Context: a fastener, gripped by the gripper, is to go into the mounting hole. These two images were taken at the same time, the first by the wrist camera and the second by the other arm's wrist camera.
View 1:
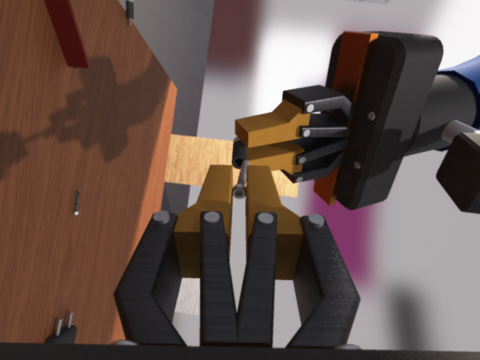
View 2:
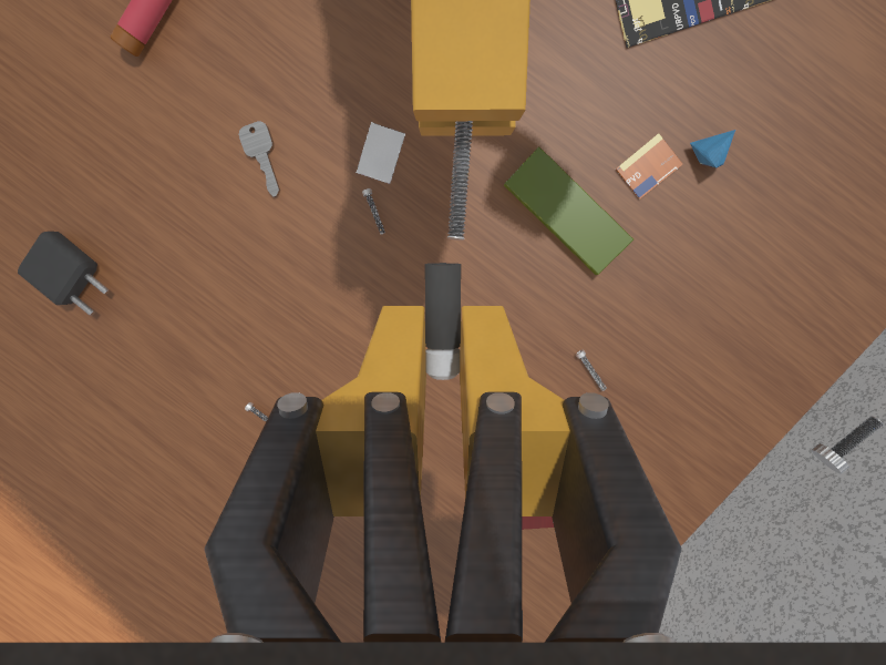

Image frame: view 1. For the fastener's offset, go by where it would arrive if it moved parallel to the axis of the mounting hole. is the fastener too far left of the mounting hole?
no

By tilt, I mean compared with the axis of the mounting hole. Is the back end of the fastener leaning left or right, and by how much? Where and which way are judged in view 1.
Left, 6°

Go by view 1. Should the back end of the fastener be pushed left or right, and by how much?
Right, 6°

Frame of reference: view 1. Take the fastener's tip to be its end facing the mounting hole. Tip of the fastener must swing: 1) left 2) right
1

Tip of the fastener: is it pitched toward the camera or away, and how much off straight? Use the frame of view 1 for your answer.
Away, 4°

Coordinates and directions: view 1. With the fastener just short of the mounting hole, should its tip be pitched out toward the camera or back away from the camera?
Out toward the camera

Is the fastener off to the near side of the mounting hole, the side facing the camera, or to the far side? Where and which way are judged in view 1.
near
